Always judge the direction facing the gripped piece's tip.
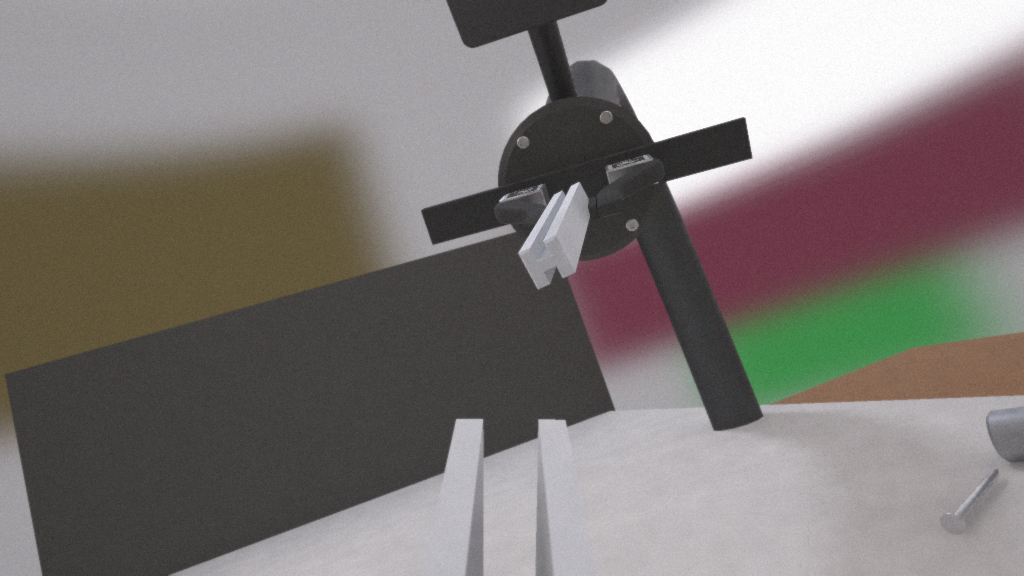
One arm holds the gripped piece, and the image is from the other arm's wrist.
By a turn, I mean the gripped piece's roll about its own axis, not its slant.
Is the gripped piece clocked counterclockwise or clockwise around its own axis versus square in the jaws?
Counterclockwise

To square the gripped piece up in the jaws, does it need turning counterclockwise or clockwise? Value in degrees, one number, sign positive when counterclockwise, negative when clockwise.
-12

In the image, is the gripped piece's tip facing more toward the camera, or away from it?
Toward
